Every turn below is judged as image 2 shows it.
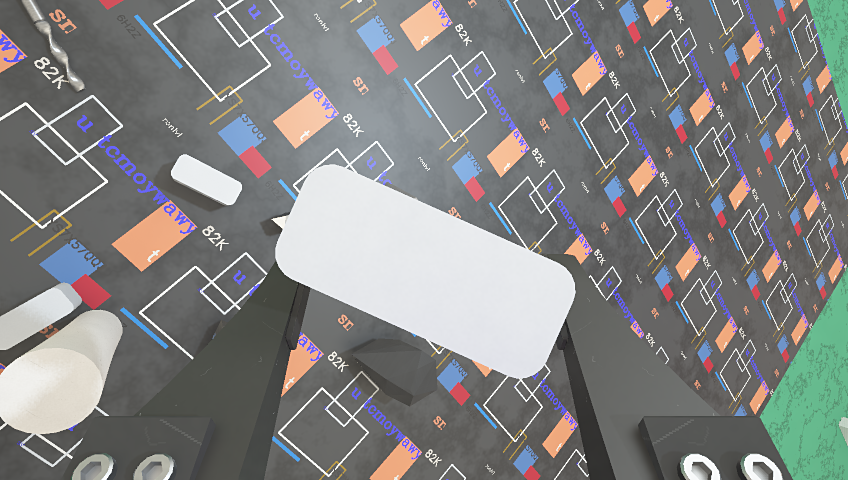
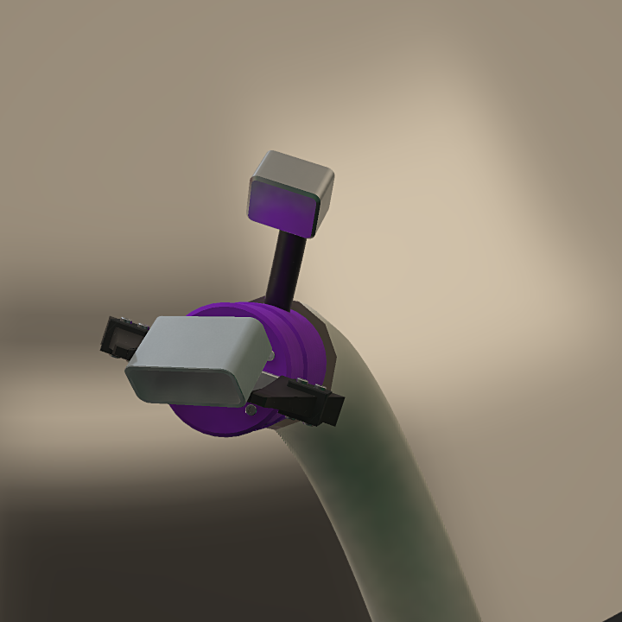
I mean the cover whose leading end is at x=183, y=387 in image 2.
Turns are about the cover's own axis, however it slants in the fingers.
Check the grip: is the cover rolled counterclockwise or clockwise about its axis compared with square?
Counterclockwise
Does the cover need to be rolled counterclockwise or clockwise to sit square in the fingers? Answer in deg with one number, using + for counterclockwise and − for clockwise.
-24
